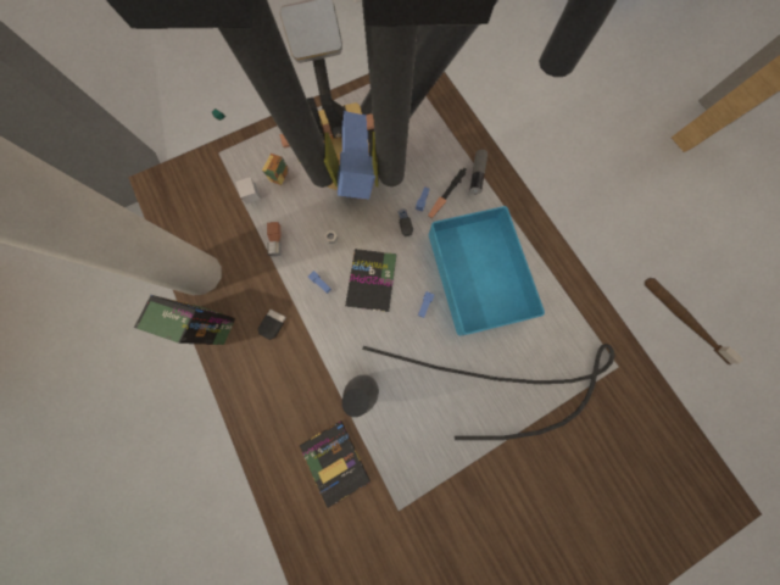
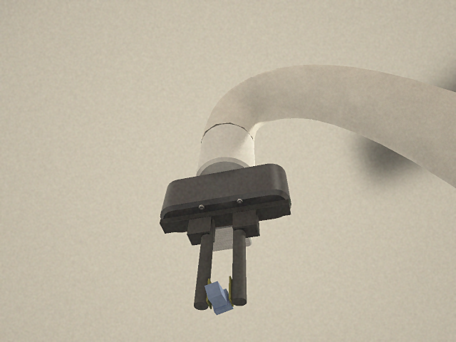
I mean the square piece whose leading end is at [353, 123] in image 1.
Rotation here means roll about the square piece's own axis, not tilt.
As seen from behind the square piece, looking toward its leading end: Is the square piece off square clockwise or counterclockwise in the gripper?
clockwise
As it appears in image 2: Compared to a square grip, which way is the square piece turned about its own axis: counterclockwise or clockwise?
counterclockwise
